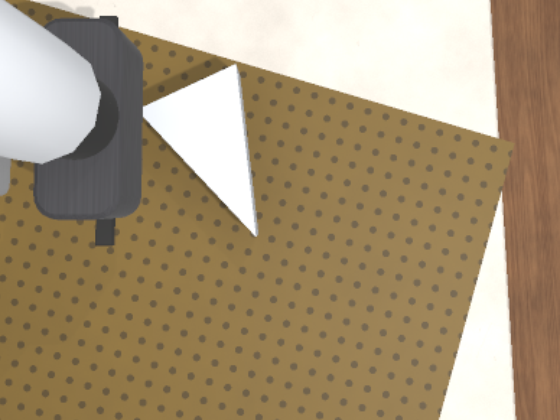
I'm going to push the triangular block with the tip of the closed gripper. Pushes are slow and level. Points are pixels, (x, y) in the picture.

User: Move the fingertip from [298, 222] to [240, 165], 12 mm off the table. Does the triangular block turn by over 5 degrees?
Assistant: Yes
